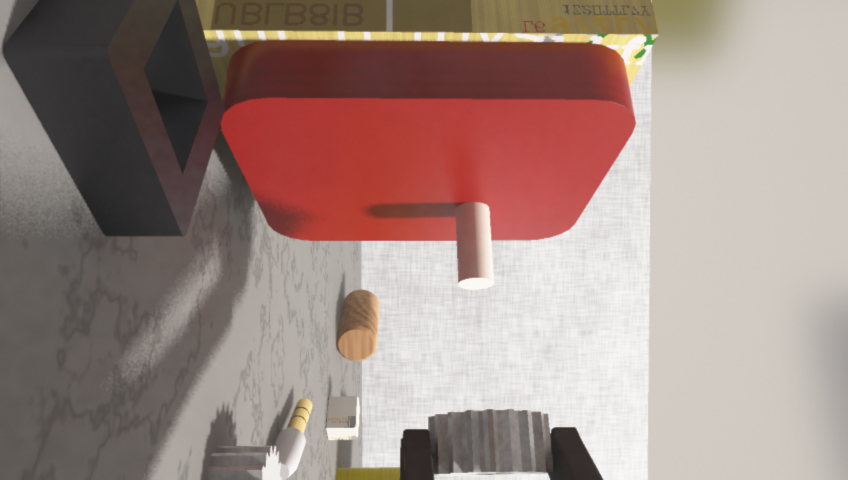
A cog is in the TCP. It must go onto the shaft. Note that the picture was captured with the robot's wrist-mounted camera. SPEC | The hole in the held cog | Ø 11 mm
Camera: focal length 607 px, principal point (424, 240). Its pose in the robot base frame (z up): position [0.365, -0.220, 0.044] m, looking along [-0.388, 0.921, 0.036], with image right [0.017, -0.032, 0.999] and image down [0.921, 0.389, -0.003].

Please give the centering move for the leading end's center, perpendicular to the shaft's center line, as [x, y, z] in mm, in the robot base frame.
[0.0, -4.4, -1.7]
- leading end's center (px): (487, 416)
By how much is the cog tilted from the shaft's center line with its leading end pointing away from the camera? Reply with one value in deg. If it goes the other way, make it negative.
0
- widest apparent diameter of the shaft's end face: 36 px
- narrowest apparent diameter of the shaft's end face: 11 px
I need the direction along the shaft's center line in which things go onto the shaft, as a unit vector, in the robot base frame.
[-1.00, 0.00, 0.00]
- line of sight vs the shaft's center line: 71°
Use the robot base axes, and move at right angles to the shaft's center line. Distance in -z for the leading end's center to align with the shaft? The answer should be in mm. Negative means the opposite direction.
1.7
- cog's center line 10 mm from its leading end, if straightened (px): (490, 461)
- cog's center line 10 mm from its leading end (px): (490, 461)
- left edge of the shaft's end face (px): (458, 284)
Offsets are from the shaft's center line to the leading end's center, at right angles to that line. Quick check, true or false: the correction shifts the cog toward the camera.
True
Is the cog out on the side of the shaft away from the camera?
Yes
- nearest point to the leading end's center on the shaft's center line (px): (482, 414)
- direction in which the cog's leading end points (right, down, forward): [-0.02, -0.92, 0.39]
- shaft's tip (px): (476, 283)
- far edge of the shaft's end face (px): (476, 289)
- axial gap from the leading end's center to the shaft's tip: 32.0 mm
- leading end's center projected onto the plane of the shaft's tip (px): (480, 289)
